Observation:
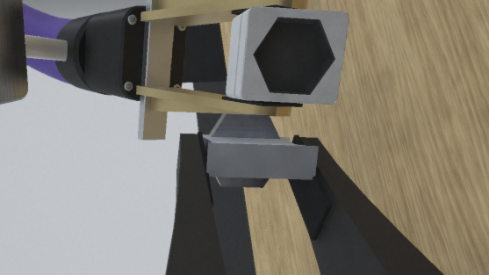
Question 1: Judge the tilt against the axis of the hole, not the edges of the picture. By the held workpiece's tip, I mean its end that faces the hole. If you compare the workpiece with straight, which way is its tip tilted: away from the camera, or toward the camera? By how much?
Away from the camera, 2 degrees
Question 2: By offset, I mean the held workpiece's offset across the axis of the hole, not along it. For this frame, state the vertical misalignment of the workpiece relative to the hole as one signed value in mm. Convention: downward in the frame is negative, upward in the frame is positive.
-31.7 mm
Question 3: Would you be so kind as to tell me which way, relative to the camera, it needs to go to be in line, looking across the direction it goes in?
Away from the camera
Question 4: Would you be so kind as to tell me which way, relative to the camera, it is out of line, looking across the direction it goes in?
Toward the camera
